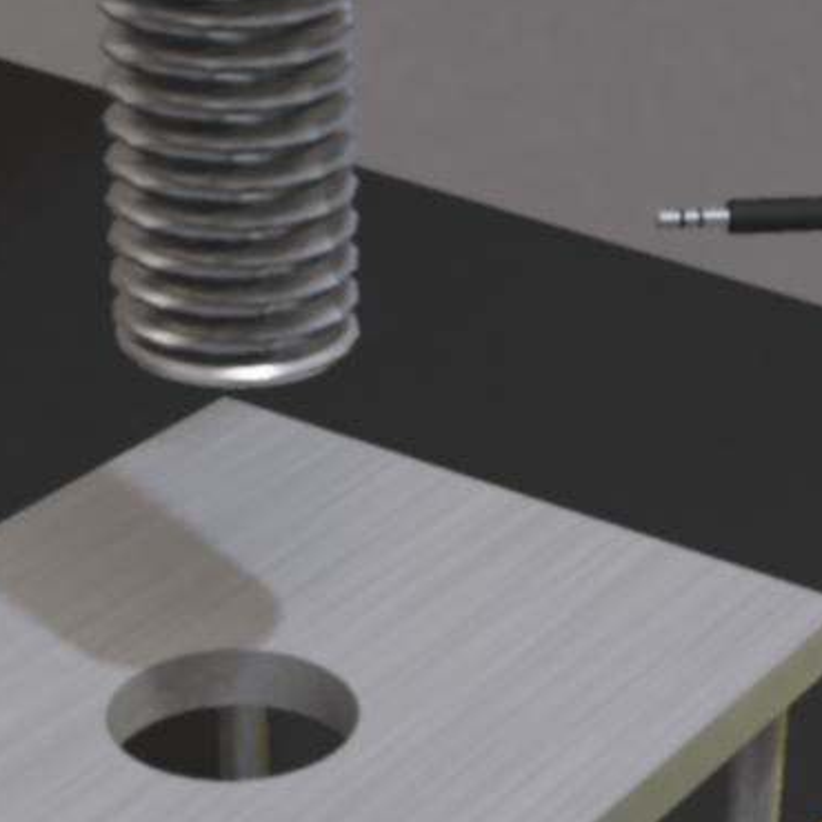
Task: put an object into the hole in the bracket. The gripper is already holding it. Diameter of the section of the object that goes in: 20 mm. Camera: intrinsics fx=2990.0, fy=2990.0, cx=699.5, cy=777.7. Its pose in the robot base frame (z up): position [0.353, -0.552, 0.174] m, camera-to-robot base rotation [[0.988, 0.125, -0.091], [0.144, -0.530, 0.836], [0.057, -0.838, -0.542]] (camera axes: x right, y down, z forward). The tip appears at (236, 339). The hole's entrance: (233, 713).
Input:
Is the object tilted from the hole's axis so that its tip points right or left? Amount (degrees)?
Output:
0 degrees
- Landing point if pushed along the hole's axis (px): (246, 673)
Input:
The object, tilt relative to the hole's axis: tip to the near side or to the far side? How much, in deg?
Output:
0 degrees
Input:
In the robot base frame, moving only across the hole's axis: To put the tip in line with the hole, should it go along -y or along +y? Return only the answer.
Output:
-y
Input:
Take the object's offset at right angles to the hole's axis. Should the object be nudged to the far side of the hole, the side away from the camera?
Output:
No
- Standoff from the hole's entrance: 32 mm
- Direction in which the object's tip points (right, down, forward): [-0.06, 0.84, 0.54]
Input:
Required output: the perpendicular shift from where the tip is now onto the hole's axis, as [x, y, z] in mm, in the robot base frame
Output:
[0.6, -6.6, 0.0]
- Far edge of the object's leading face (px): (235, 293)
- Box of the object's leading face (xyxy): [124, 293, 348, 387]
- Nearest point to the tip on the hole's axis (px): (222, 373)
